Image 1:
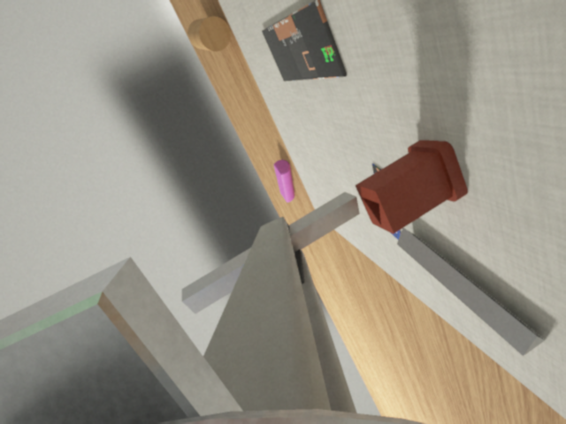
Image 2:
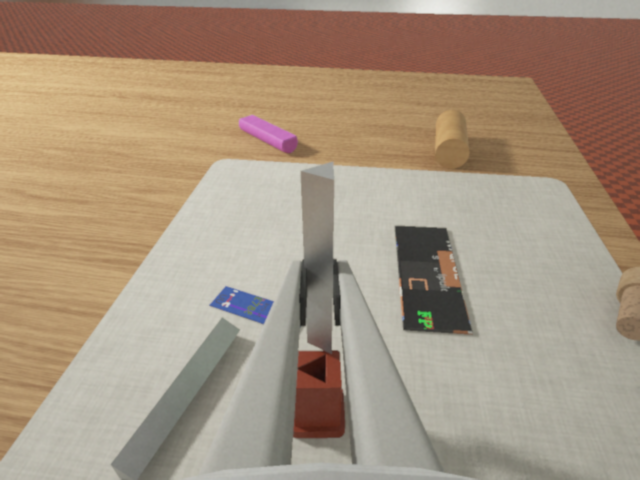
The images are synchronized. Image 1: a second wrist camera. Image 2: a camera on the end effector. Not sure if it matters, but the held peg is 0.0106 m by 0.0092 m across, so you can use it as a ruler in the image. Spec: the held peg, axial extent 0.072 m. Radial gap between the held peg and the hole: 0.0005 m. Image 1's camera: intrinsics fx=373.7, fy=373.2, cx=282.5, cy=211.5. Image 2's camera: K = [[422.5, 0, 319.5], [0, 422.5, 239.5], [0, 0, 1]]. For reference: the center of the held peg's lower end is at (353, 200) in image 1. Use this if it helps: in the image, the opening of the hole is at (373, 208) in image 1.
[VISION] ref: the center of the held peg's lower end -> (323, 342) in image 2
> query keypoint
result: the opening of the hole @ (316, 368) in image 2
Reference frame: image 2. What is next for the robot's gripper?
Move the held peg 0.3 cm to the left and 1.0 cm toward the viewer. Then guide it straight in.

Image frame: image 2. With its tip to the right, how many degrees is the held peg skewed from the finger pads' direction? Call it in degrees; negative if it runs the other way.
0
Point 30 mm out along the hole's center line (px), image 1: (303, 252)
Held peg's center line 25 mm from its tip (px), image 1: (298, 234)
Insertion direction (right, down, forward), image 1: [0.85, -0.51, 0.13]
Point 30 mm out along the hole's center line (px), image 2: (315, 311)
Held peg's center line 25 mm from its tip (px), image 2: (323, 294)
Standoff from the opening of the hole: 0.2 cm
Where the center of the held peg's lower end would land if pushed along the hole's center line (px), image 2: (323, 346)
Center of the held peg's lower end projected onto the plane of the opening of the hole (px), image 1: (358, 197)

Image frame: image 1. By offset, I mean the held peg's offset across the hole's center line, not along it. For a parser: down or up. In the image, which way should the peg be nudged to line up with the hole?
down
